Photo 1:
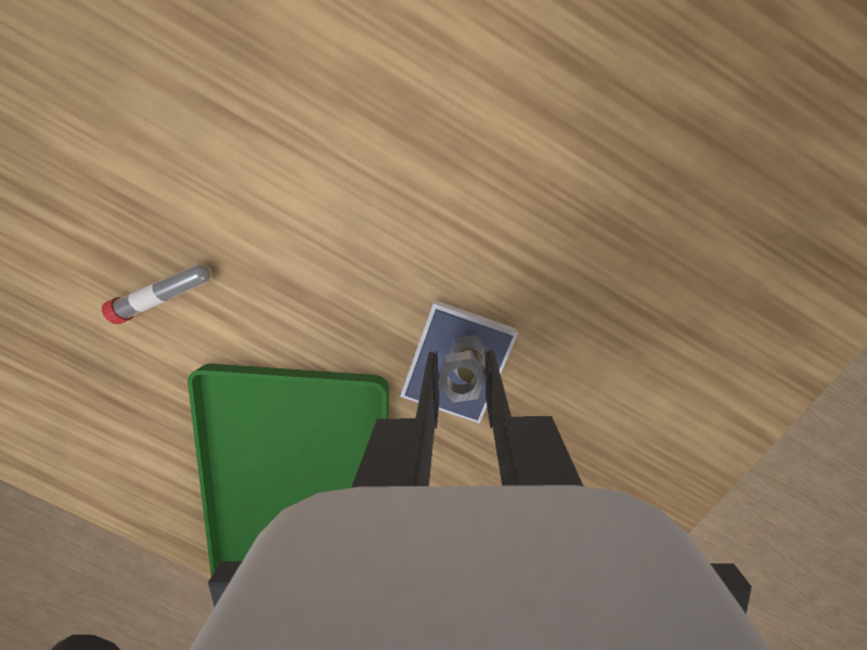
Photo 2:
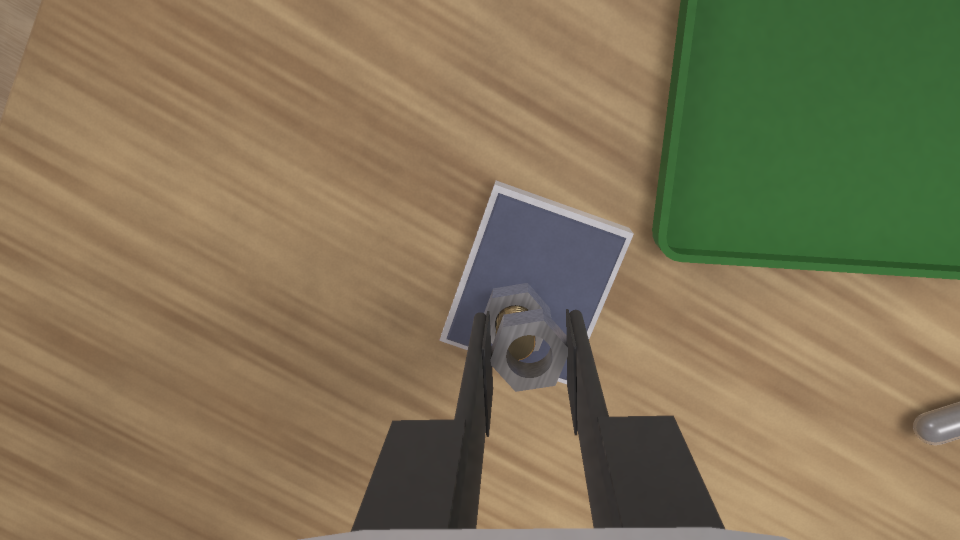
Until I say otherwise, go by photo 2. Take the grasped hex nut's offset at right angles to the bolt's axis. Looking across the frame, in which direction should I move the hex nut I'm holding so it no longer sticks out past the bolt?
To the left.
